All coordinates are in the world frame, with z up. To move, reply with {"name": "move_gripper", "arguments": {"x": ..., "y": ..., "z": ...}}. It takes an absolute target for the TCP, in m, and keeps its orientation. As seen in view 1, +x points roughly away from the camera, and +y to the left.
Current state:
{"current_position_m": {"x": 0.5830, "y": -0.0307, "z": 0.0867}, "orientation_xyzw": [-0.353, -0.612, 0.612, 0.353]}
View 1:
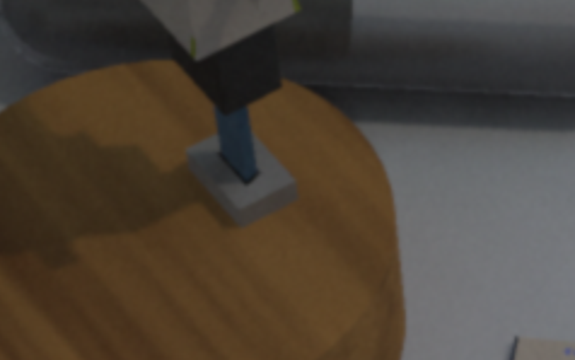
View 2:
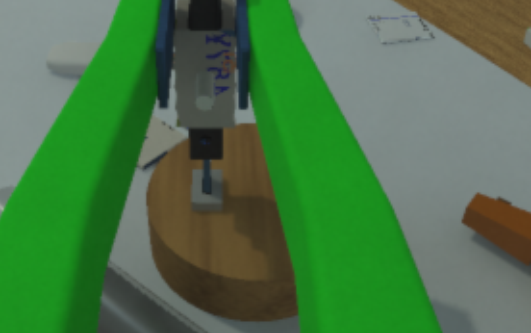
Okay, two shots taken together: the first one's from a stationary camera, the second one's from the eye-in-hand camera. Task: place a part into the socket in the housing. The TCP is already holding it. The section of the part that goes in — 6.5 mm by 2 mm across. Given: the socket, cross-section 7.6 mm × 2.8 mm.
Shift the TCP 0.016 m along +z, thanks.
{"name": "move_gripper", "arguments": {"x": 0.5830, "y": -0.0307, "z": 0.1027}}
